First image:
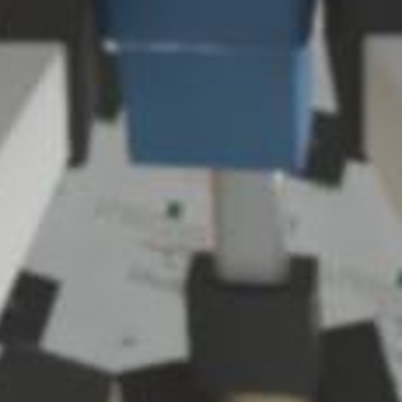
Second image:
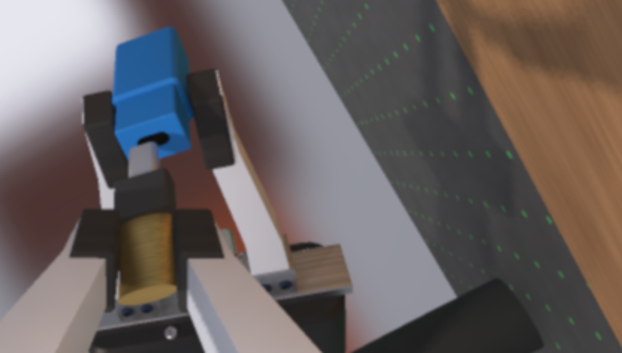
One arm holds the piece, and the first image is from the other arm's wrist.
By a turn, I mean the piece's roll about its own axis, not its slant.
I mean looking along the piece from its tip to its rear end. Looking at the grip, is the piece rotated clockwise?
yes
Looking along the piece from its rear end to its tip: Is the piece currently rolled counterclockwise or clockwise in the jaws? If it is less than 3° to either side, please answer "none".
counterclockwise
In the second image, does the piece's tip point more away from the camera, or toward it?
away
